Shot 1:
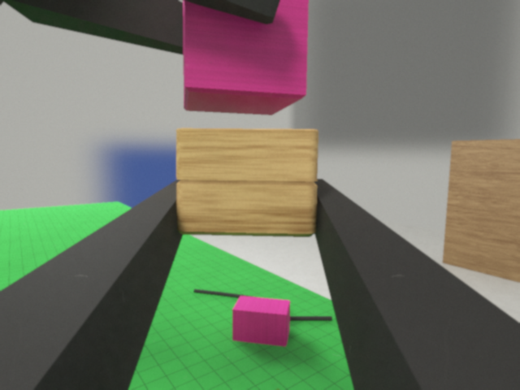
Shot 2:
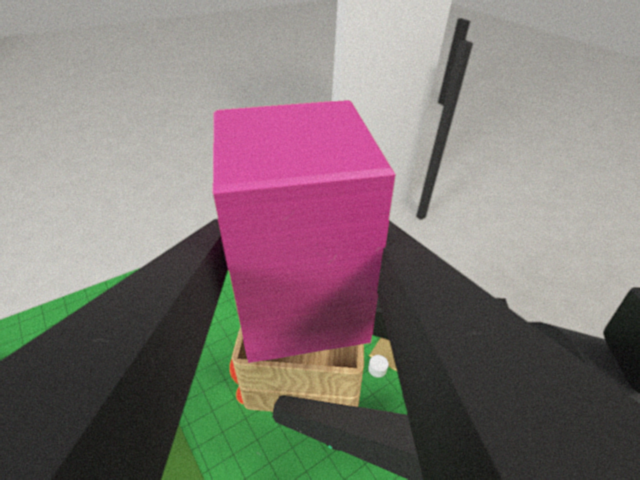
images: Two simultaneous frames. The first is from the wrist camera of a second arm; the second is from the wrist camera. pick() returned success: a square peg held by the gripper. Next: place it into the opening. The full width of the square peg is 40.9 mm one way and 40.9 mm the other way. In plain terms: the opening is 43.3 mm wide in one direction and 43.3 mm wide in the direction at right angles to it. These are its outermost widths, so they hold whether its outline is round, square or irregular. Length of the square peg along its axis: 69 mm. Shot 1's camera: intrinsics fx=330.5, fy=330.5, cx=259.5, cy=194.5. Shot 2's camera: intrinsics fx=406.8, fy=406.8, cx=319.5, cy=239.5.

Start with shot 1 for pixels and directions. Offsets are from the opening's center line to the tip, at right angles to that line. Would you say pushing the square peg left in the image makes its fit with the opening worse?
Yes
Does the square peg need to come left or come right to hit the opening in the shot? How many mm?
Right, 5.2 mm
